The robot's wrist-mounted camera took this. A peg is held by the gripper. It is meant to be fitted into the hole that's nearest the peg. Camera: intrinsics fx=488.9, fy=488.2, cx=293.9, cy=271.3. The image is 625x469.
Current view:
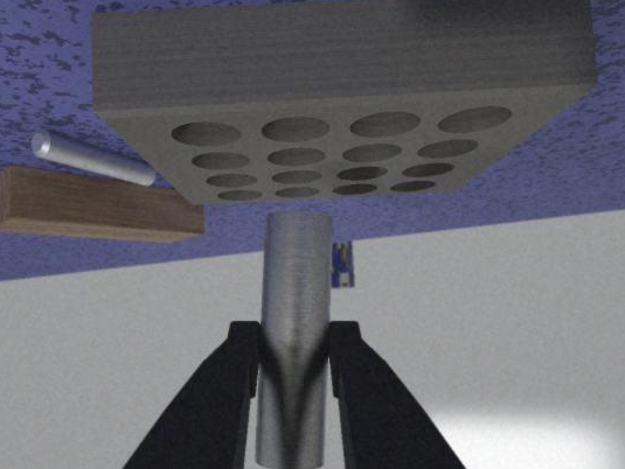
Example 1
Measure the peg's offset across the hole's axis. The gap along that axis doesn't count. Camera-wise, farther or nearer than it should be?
Nearer

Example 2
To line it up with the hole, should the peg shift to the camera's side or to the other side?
the other side

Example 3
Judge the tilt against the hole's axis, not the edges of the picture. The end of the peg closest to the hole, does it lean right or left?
It leans right.
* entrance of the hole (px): [295, 130]
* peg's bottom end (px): [299, 217]
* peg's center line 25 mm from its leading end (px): [295, 314]
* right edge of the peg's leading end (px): [333, 218]
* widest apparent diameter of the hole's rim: 69 px
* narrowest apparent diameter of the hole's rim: 25 px
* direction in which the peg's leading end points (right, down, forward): [0.04, -1.00, 0.08]

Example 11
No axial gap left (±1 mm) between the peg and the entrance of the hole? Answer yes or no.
no
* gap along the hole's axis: 25.0 mm
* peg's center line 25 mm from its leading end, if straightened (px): [304, 314]
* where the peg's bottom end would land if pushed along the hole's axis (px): [294, 123]
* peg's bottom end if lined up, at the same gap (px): [300, 220]
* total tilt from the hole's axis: 5°
